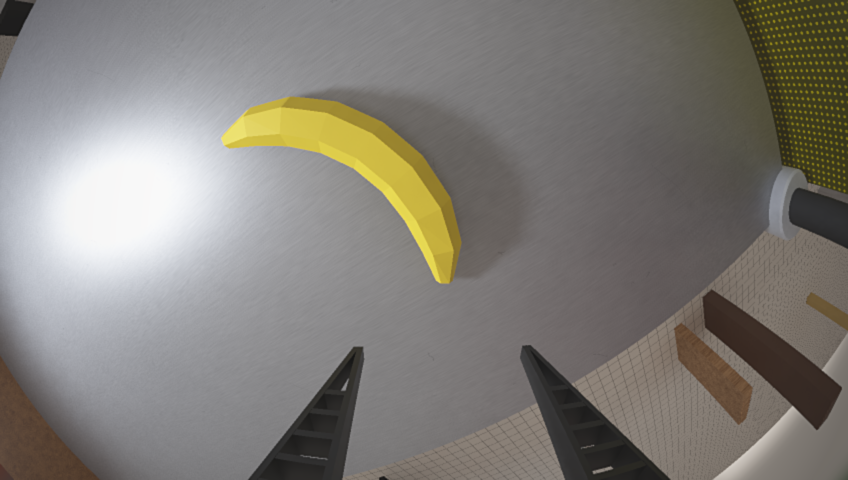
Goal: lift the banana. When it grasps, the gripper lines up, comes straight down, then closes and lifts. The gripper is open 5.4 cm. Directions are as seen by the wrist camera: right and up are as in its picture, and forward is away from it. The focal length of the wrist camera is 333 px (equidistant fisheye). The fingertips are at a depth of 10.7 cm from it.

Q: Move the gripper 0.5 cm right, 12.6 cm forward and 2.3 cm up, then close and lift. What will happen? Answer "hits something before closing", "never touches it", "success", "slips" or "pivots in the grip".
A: slips

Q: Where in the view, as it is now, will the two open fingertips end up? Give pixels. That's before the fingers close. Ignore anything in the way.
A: [401, 261] and [478, 261]

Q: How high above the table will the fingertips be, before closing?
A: 1.4 cm

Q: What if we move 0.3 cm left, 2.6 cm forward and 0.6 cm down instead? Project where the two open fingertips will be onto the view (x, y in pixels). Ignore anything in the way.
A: [367, 346] and [496, 346]

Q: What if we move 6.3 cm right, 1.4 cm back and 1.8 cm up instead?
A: [566, 306] and [688, 296]
